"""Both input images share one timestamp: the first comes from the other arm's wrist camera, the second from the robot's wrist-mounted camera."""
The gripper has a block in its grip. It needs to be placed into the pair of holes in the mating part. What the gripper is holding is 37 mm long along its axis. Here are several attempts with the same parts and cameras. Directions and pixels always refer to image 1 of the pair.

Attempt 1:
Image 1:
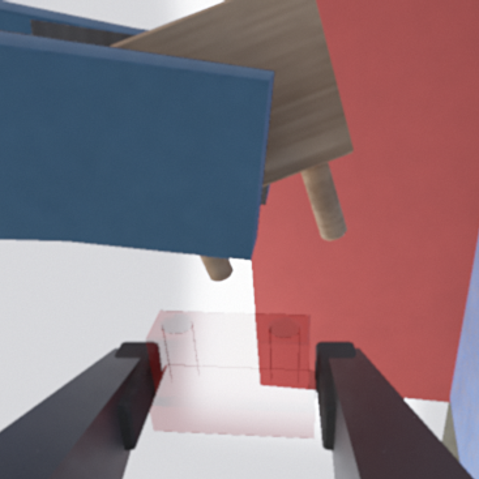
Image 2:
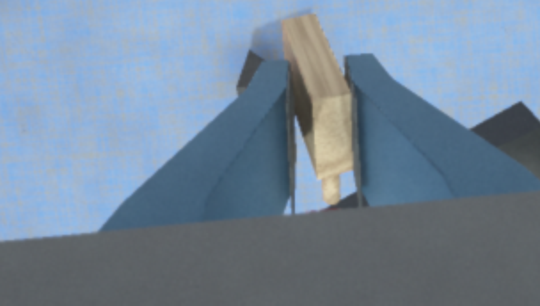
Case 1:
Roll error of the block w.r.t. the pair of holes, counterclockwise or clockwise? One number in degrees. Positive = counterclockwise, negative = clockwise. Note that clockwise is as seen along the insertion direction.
13
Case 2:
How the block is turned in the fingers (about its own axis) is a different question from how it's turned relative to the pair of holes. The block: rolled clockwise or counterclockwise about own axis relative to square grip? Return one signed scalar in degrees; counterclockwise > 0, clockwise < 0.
13

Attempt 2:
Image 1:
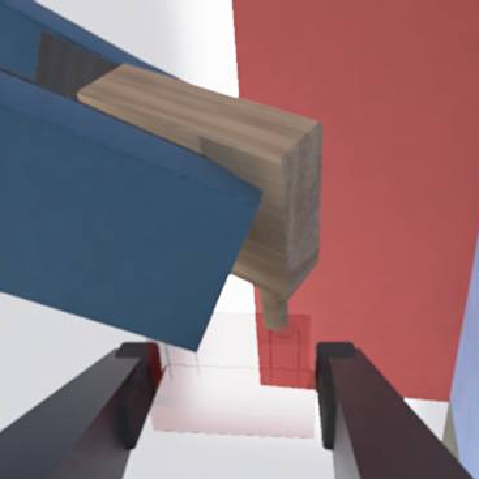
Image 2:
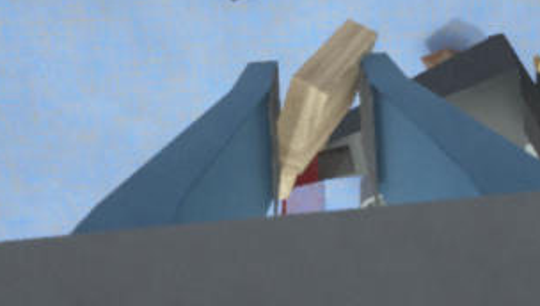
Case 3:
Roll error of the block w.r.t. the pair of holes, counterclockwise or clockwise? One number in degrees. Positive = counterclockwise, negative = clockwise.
-29
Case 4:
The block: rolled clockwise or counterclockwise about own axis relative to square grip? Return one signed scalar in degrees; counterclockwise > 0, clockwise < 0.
-29

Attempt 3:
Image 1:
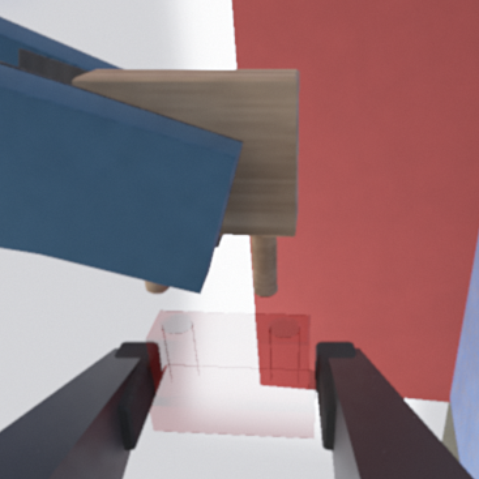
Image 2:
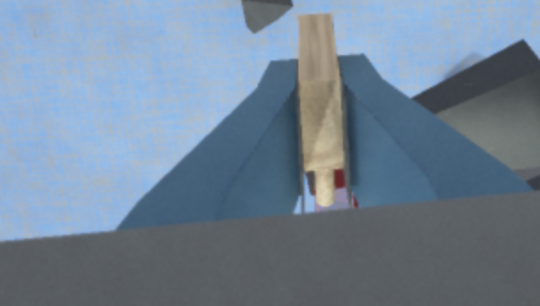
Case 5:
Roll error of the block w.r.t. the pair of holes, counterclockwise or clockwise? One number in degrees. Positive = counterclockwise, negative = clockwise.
0
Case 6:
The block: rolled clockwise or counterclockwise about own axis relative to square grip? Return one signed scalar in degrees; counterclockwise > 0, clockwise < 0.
0

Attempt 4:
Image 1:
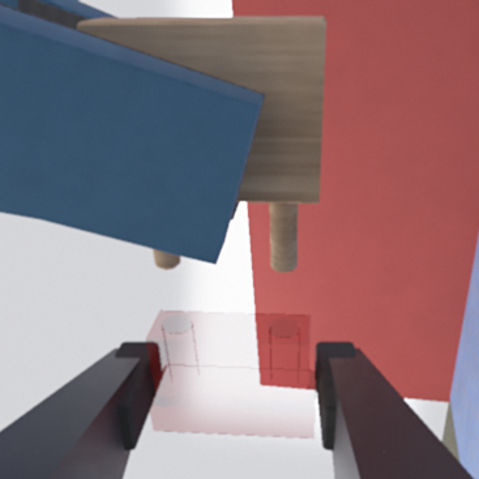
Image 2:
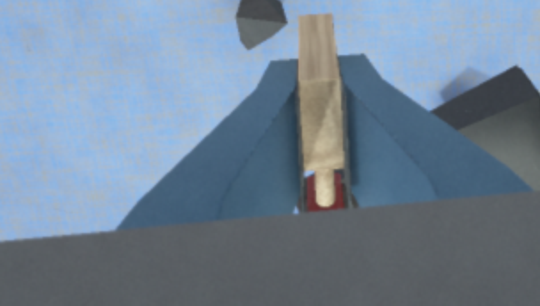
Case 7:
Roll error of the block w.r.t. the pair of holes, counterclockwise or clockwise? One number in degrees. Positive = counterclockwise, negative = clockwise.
0
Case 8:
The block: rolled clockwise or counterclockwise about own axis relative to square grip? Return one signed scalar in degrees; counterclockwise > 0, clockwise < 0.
0
